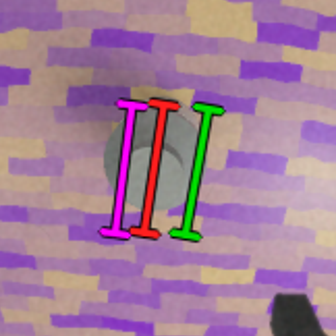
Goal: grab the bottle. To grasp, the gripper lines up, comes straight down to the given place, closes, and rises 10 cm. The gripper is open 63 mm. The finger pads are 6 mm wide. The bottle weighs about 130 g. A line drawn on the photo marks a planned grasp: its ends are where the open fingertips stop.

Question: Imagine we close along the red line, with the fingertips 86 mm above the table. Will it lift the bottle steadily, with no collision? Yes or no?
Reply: Yes
